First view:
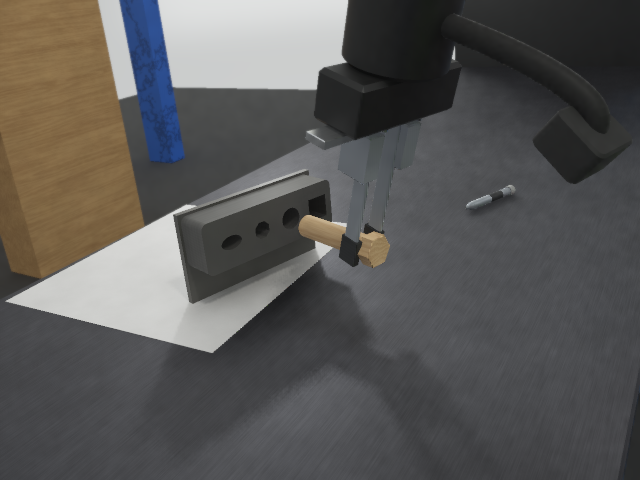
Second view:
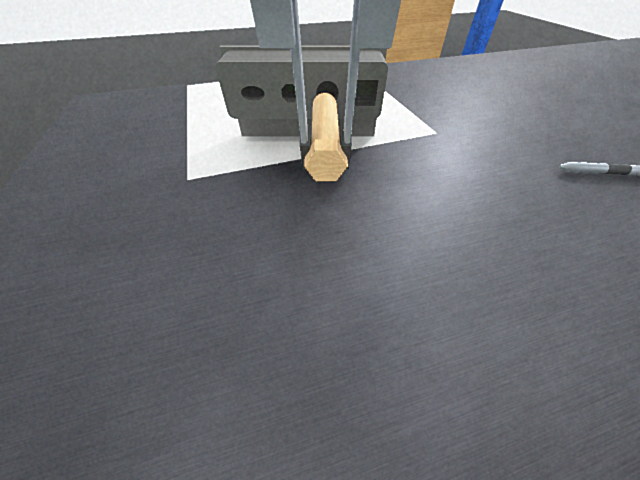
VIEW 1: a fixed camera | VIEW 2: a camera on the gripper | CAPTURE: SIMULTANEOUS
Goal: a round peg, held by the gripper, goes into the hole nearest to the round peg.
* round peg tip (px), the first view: (306, 225)
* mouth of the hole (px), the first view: (291, 218)
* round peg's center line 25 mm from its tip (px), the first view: (328, 233)
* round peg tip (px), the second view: (324, 105)
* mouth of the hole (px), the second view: (327, 93)
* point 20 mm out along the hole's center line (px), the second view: (327, 103)
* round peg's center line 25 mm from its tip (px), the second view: (325, 121)
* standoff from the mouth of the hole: 22.6 mm
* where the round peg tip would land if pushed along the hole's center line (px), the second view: (324, 93)
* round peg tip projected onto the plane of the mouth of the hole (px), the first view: (289, 219)

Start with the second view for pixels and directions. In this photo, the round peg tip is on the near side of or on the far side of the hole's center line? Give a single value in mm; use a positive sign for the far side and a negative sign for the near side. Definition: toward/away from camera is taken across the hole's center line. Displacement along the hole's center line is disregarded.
0.5

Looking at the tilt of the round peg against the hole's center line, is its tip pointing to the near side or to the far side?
near side

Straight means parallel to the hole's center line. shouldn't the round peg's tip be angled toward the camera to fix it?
no

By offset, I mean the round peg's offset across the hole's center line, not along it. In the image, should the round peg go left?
No

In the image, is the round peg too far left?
Yes
